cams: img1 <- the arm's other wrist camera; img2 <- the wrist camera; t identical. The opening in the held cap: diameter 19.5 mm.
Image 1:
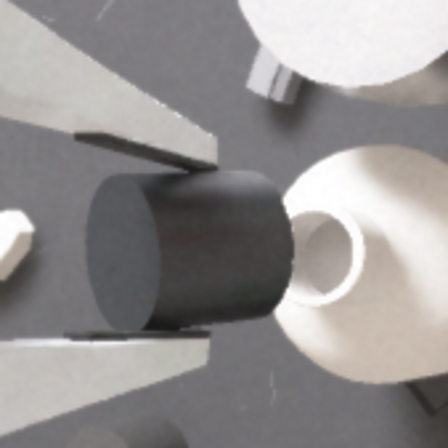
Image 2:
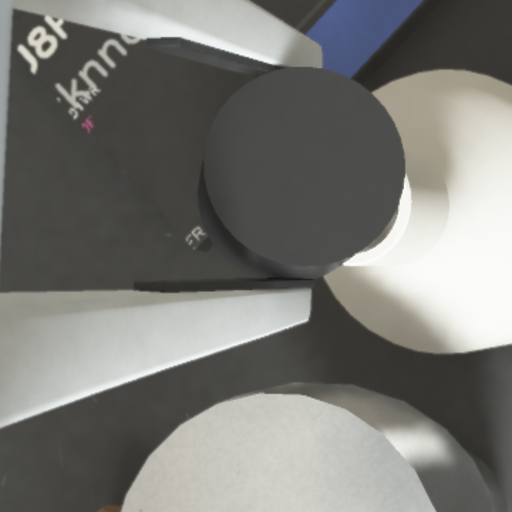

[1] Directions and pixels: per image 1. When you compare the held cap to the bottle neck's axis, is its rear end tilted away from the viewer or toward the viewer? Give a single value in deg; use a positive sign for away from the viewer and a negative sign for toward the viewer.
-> 31
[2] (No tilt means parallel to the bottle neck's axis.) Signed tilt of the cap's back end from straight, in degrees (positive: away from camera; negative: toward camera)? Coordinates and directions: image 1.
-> +31°
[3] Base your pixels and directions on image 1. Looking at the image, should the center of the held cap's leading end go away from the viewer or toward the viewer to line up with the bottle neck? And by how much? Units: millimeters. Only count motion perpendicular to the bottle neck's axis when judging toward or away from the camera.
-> 1 mm toward
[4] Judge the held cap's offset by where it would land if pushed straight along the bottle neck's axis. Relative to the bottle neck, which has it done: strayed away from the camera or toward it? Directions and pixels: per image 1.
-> away
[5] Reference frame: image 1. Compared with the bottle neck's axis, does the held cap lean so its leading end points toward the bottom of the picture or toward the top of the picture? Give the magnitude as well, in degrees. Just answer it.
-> 11° up
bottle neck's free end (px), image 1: (312, 253)
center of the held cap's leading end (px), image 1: (251, 244)
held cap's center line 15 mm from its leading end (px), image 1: (164, 251)
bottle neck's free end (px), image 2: (351, 201)
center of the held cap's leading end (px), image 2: (286, 195)
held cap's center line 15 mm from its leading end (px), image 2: (299, 175)
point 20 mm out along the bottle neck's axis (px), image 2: (287, 195)
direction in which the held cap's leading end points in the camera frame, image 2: [-0.16, 0.14, 0.98]
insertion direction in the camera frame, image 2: [0.40, 0.04, 0.92]
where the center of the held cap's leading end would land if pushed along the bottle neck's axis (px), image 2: (359, 203)
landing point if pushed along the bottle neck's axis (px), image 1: (305, 252)
